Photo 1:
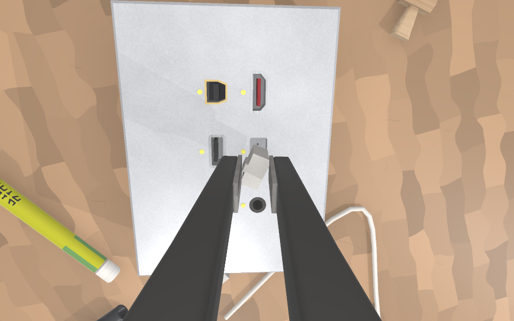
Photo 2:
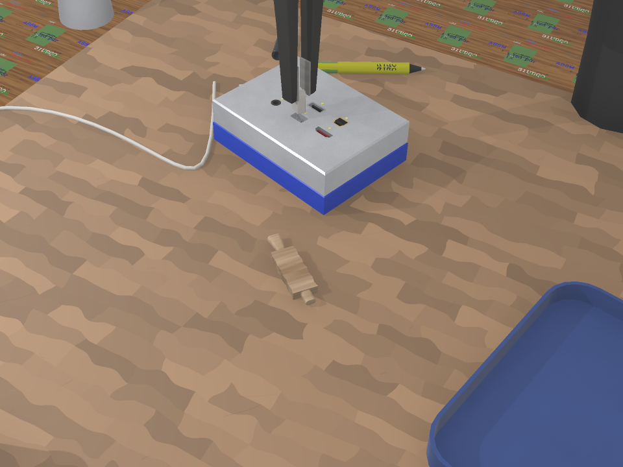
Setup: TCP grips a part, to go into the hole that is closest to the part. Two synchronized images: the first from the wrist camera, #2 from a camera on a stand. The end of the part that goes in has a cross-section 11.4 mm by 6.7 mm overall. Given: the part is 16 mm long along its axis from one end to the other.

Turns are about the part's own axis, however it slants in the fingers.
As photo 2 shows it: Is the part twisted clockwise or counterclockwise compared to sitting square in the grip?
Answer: clockwise
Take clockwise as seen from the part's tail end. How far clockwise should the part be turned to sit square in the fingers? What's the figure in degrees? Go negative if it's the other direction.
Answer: -23
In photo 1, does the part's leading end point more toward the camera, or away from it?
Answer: away
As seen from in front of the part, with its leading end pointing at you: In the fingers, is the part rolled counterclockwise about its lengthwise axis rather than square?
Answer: yes
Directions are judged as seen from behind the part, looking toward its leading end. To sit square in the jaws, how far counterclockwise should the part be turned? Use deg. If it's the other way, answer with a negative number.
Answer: 23
